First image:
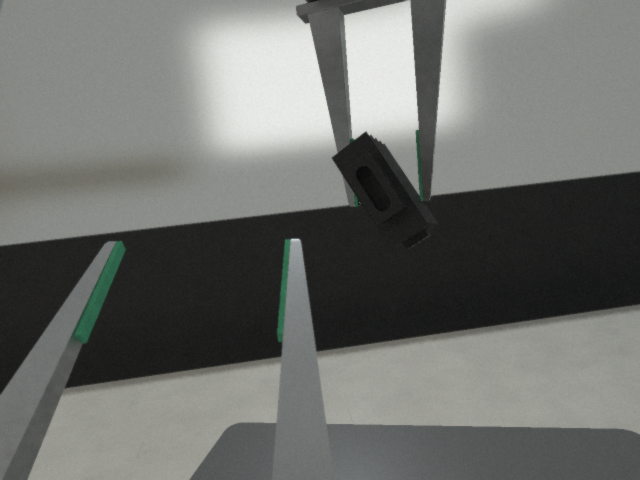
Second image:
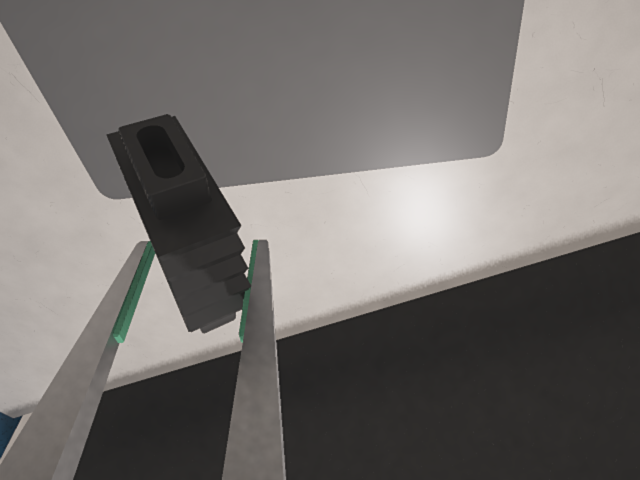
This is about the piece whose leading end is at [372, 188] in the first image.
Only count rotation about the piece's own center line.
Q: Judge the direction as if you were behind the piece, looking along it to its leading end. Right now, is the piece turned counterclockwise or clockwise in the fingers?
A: clockwise

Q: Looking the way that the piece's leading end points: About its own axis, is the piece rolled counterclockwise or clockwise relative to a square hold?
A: clockwise

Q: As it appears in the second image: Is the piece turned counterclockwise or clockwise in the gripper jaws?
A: counterclockwise

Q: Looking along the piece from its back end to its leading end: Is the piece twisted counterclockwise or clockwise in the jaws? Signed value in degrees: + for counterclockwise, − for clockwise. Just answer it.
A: -30
